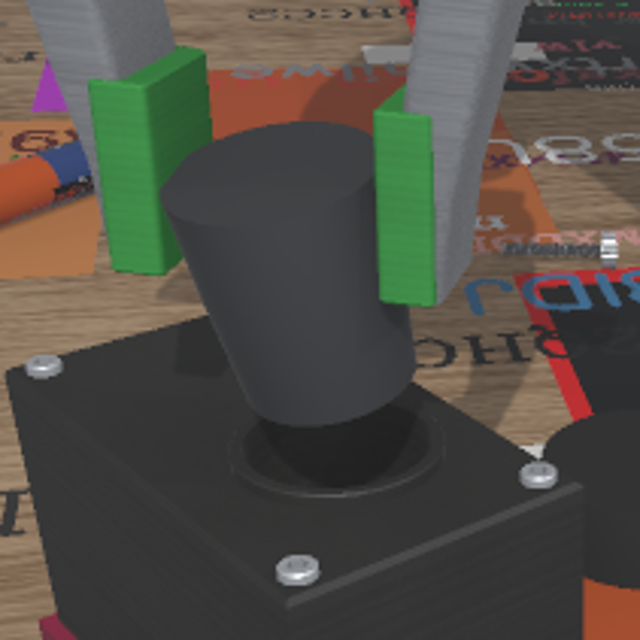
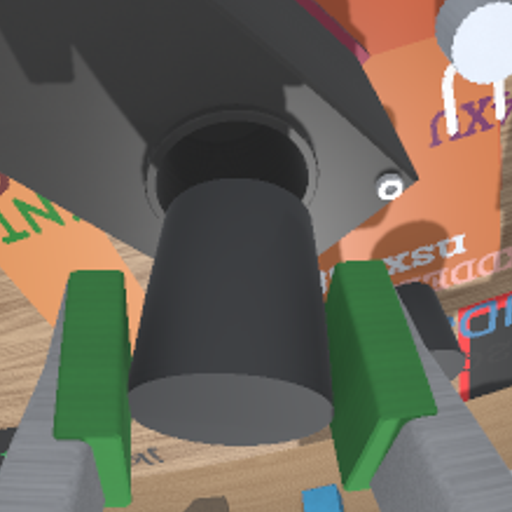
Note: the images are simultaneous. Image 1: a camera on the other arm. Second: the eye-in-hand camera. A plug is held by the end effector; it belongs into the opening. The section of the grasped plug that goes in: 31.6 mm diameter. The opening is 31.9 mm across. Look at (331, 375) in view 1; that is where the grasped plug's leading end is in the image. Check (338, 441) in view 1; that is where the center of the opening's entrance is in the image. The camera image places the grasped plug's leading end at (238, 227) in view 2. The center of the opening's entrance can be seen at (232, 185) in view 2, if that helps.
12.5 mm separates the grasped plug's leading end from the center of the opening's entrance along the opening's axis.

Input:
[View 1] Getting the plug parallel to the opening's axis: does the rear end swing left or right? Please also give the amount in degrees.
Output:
9.3° right
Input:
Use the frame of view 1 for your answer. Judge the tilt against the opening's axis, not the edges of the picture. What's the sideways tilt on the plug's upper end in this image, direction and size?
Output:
Left, 9.3°
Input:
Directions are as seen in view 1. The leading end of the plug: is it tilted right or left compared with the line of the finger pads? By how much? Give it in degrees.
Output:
7.9° right
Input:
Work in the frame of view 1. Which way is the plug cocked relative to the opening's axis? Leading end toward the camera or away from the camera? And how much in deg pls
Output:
6.3° away
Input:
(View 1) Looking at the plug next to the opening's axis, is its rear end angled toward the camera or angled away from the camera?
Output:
Toward
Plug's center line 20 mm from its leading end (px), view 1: (301, 271)
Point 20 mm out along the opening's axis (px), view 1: (328, 334)
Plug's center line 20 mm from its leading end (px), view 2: (233, 320)
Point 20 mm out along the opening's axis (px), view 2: (242, 256)
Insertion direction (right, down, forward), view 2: [-0.01, -0.66, 0.75]
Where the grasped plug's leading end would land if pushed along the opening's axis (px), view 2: (232, 185)
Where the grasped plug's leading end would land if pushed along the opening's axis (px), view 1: (338, 441)
